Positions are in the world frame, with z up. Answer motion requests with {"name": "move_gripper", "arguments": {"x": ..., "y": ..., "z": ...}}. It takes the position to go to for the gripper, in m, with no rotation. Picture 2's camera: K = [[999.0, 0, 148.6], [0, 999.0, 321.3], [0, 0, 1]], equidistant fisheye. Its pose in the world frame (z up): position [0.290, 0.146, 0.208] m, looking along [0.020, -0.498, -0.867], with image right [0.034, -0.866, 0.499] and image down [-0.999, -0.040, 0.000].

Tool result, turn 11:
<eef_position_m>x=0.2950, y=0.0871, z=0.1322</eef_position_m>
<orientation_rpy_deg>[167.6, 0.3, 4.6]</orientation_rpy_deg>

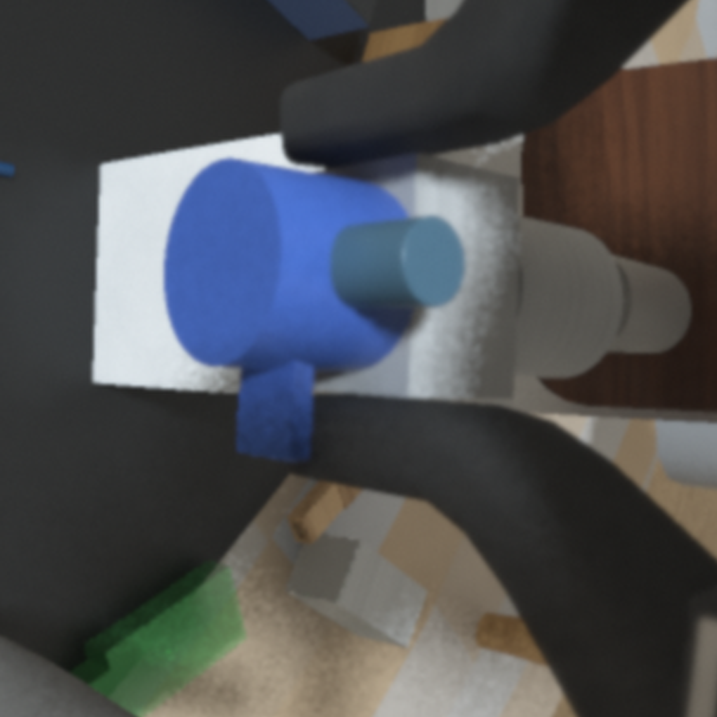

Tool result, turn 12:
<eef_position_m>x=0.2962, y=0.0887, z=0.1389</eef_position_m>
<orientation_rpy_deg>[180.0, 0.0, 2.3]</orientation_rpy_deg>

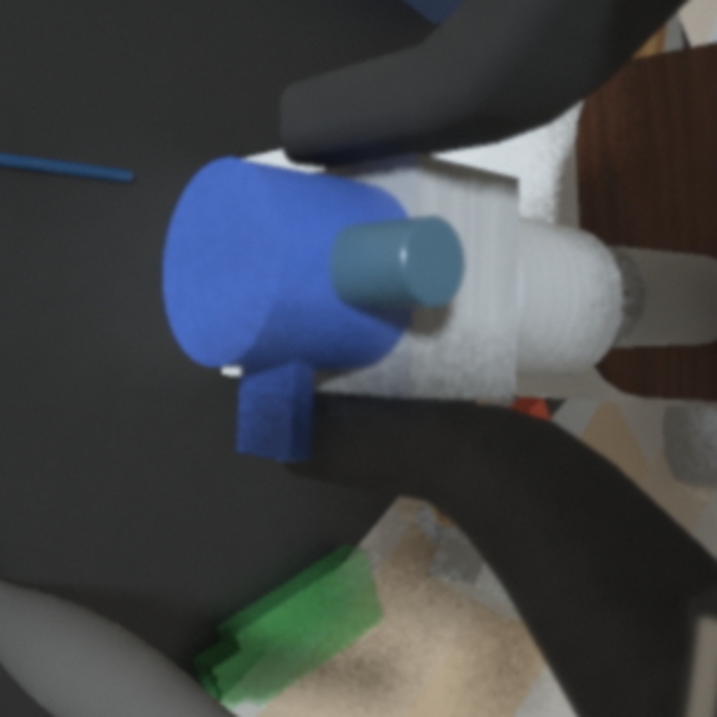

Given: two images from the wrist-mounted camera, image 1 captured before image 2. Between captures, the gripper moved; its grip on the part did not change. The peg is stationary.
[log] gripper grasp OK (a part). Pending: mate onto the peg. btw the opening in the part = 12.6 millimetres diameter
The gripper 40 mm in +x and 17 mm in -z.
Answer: {"name": "move_gripper", "arguments": {"x": 0.3362, "y": 0.0887, "z": 0.1219}}

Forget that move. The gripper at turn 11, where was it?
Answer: x=0.2950, y=0.0871, z=0.1322
